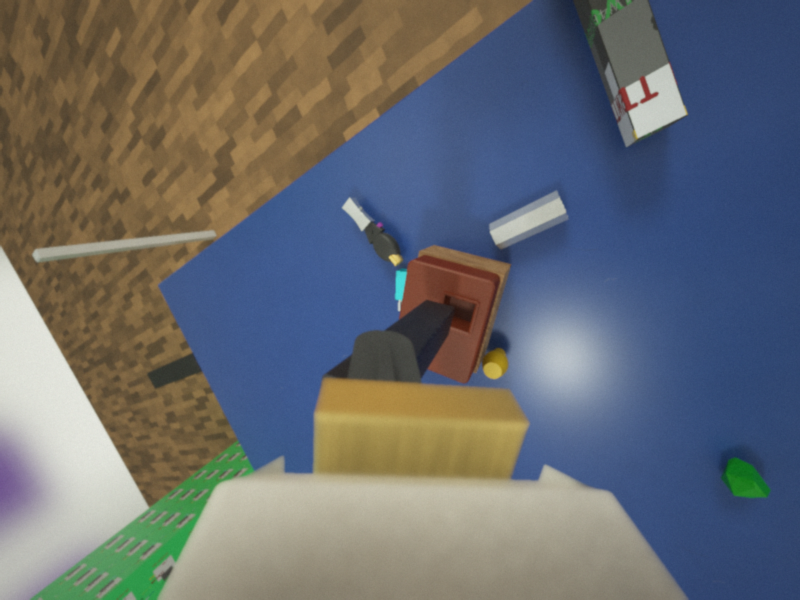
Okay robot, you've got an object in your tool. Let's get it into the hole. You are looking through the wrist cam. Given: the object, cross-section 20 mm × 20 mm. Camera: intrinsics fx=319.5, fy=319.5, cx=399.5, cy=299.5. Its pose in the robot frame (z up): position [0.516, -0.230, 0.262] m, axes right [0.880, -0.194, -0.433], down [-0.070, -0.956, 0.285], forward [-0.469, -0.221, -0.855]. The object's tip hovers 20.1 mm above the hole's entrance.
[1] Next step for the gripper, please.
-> Tilt the object's back end 7 deg to the left and 8 deg toward the bottom of the picture, pivoting on its leading end. Move the object 7.2 mm to the right and 3.5 mm toward the bottom of the picture. Then push it straight in.
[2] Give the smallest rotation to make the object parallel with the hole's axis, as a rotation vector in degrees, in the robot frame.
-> [6, -9, 0]
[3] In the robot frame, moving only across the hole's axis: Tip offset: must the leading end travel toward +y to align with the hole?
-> no
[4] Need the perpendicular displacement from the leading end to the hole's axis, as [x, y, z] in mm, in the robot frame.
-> [6.3, -4.9, 0.0]
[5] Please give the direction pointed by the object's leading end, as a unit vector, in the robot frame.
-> [-0.15, -0.10, -0.98]
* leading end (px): (436, 317)
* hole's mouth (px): (456, 314)
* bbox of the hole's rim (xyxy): [438, 295, 475, 333]
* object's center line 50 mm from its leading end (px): (416, 340)
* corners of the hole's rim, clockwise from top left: (444, 295), (475, 304), (467, 333), (438, 323)
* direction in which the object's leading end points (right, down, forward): [0.31, -0.17, 0.93]
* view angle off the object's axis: 18 deg
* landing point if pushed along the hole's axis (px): (446, 308)
